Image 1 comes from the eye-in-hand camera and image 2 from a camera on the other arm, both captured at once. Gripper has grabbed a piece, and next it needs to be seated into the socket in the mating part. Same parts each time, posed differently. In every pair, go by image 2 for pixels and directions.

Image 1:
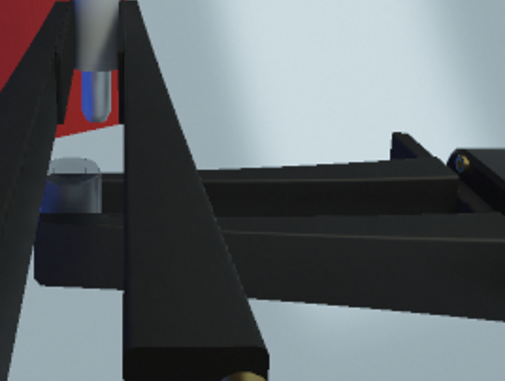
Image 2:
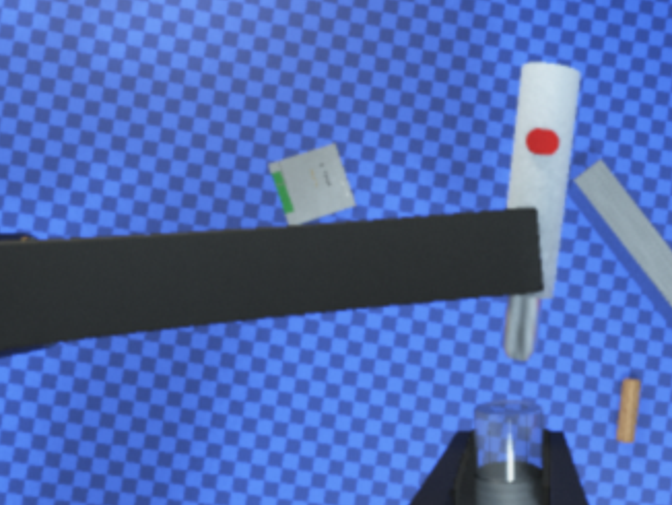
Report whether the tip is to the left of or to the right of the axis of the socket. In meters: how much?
0.0021 m right
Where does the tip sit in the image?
(518,357)
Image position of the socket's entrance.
(508,407)

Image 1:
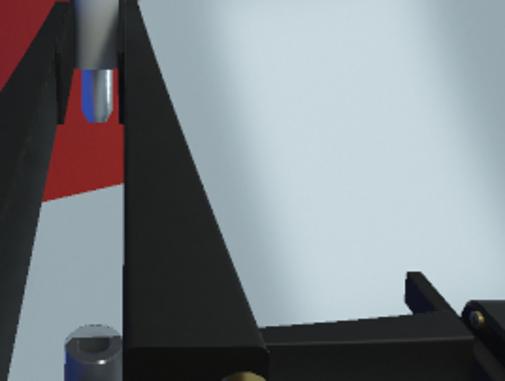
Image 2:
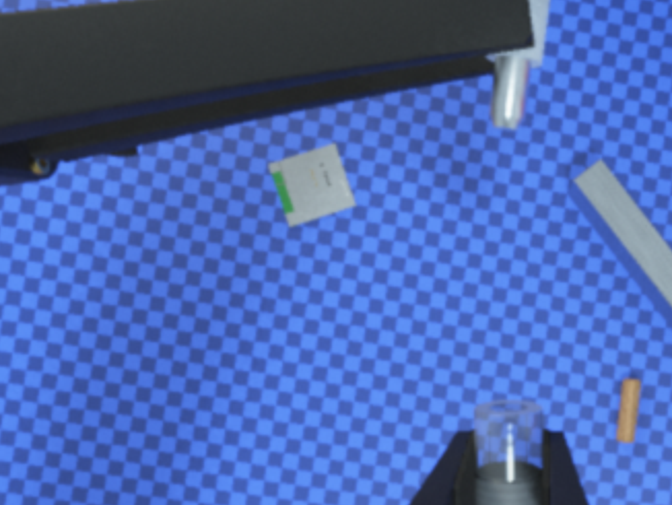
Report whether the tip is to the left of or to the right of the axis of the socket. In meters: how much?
0.0002 m left
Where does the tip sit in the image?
(505,128)
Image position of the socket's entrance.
(508,407)

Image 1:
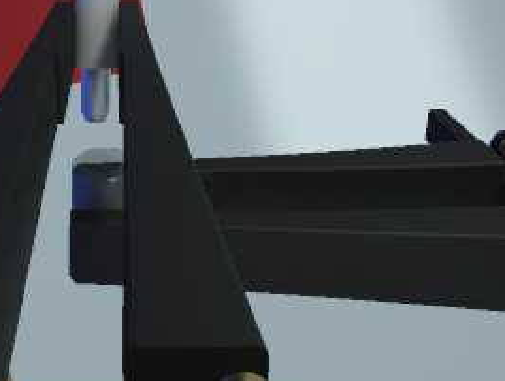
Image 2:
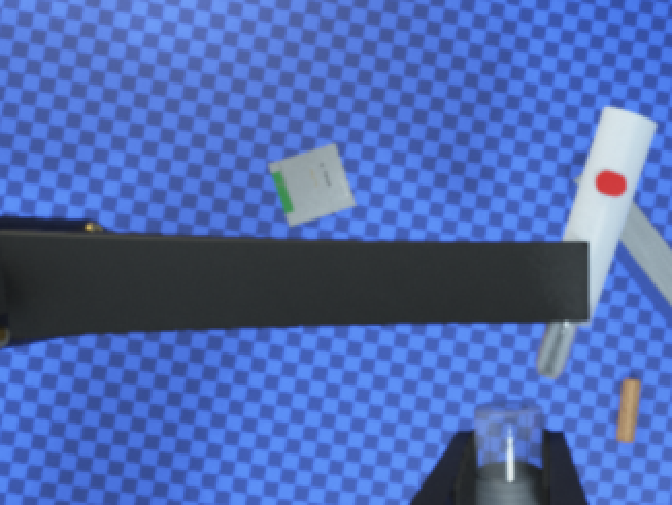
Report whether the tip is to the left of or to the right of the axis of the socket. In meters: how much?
0.0085 m right
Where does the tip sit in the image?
(546,375)
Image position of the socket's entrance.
(508,407)
